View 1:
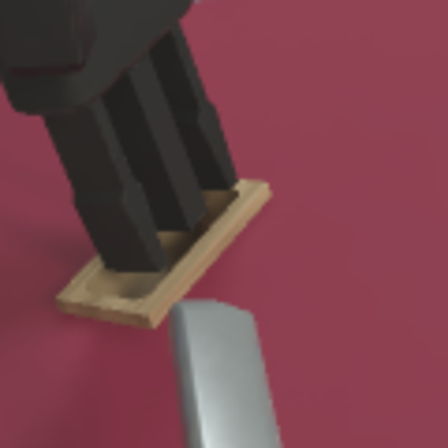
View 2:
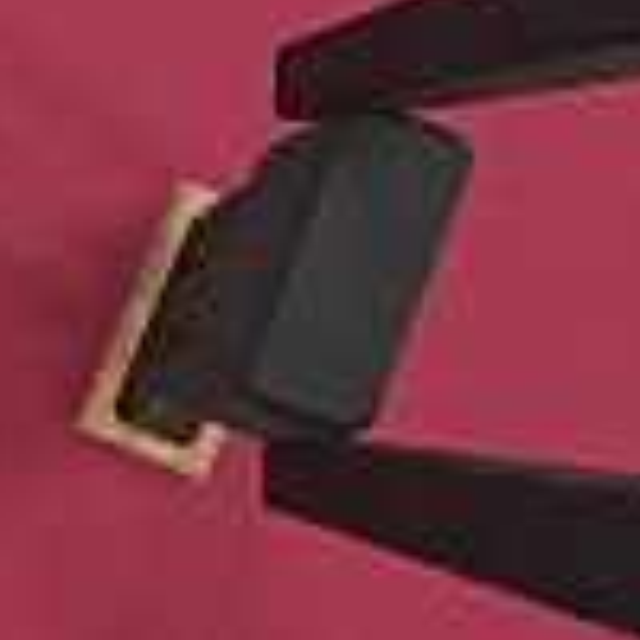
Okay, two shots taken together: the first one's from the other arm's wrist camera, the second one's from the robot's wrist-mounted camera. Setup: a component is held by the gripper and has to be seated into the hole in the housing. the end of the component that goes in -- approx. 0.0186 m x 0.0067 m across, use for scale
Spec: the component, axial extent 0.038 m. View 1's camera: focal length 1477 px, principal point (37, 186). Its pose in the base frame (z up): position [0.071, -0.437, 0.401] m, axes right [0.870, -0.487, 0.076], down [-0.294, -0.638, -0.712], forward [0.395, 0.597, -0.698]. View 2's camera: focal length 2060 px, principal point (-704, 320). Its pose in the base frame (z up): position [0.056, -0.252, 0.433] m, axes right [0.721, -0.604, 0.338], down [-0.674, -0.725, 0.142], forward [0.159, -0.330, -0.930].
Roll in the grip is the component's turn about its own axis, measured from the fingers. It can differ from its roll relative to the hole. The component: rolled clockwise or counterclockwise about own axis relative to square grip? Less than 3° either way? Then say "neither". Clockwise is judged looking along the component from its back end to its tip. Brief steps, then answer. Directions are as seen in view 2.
Across its tip, its midline runs from (172, 401) to (242, 220)
Square in the fingers, that would run from (206, 408) to (208, 214)
So it's rolled about 19° clockwise
Final answer: clockwise
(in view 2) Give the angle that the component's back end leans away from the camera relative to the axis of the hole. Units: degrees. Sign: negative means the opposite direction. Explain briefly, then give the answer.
If it were straight, the component would be seen about 20° from end-on
It's seen about 15° from end-on
Its back end leans 20 - 15 = 5° toward the camera, so its tip points away from the camera
Final answer: -5
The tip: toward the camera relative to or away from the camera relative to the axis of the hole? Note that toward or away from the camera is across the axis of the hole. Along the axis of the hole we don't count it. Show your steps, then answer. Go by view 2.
View 2: tip at (207, 311), hole at (194, 330)
View 1: tip at (174, 224), hole at (163, 239)
Let g be the gap along the axis, d the offset away from view 2's camera, and s the offset downward in view 2
s ≈ -1.5 mm
In view 2 it looks 1.2 mm out along the axis: 0.34 g + 0.94 d + 0.01 s = 1.2
In view 1 it looks 1.1 mm out along the axis: 0.85 g - 0.12 d - 0.51 s = 1.1
Solving: g = 0.5 mm, d = 1.1 mm
Final answer: away
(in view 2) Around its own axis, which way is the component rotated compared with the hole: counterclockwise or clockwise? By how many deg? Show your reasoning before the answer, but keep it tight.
Across its tip, its midline runs from (172, 401) to (242, 220)
Matched to the hole, that would run from (169, 400) to (245, 221)
So it's rolled about 2° counterclockwise
Final answer: counterclockwise, 2°
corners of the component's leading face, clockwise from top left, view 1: (187, 181), (239, 179), (159, 272), (105, 271)
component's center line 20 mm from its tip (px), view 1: (105, 51)
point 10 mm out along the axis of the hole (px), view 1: (139, 155)
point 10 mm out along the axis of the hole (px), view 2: (239, 327)
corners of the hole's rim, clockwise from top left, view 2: (195, 207), (282, 242), (192, 453), (106, 417)
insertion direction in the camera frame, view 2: [0.07, 0.03, 1.00]
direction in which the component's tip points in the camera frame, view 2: [0.17, 0.07, 0.98]
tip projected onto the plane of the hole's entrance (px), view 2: (205, 311)
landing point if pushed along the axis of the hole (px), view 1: (175, 229)
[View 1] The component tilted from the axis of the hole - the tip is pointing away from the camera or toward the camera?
toward
